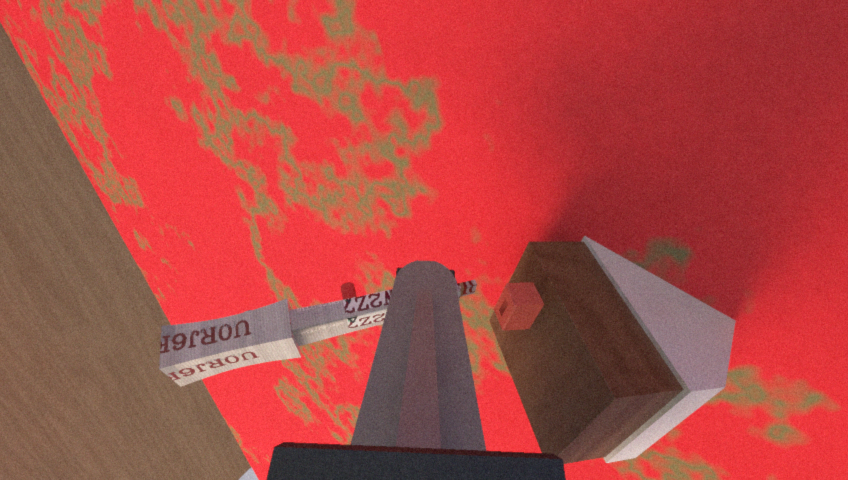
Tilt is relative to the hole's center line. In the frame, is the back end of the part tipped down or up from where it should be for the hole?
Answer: down

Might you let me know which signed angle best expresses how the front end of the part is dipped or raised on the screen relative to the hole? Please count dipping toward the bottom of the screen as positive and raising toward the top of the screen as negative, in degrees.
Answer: -10°

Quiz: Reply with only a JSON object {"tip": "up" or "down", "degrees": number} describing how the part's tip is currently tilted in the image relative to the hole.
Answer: {"tip": "up", "degrees": 10}

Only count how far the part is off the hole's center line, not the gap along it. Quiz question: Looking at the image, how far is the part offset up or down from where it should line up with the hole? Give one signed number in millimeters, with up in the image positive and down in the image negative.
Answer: +5.2 mm

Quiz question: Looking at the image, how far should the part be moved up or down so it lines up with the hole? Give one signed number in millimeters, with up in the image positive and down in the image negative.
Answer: -5.2 mm

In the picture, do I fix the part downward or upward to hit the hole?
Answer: Fix it downward in the picture.

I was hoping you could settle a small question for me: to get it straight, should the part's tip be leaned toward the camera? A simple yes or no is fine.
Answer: No
